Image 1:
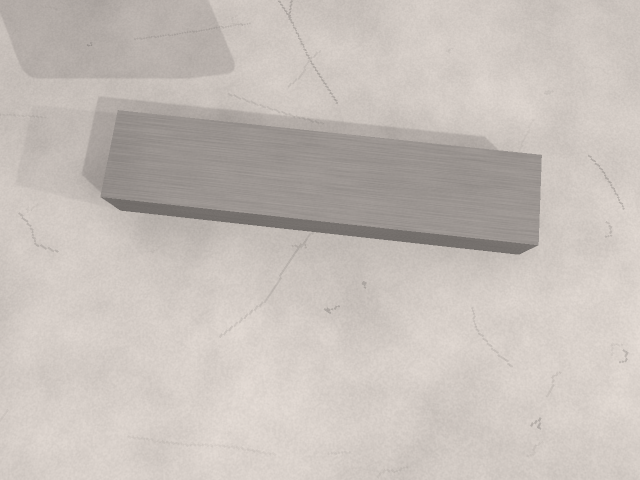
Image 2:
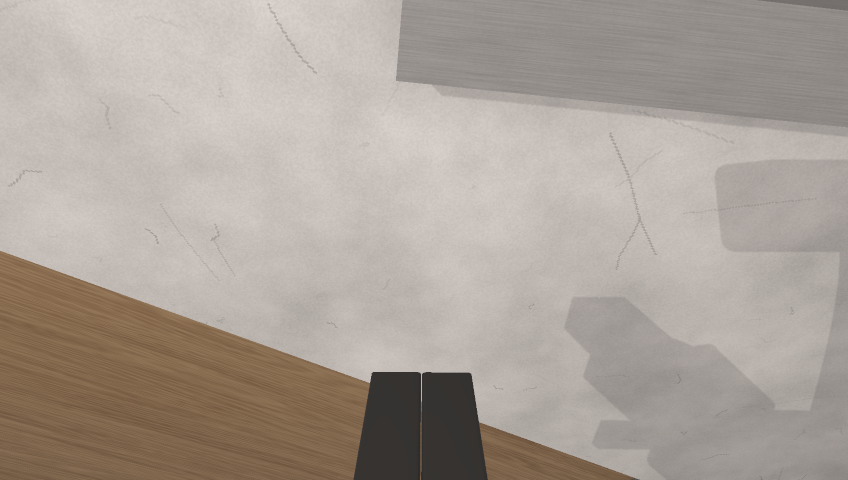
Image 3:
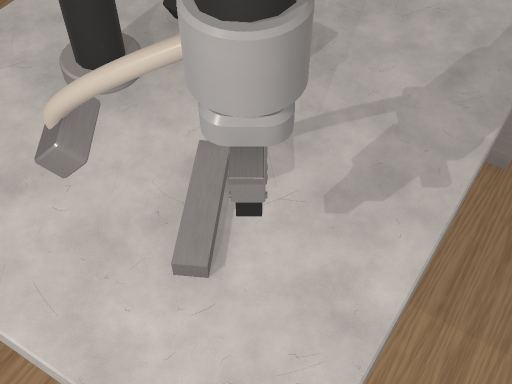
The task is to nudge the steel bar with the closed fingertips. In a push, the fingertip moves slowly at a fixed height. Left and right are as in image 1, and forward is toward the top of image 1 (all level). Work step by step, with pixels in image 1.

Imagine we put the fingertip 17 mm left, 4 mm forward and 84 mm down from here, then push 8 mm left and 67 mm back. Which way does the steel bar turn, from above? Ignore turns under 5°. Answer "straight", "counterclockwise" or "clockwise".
Center of mass: (322, 183)
Path: (455, 60) to (442, 242)
Looking along the push, its line passes 43 mm left of the center of mass.
Pushing on the left turns it clockwise.
Answer: clockwise
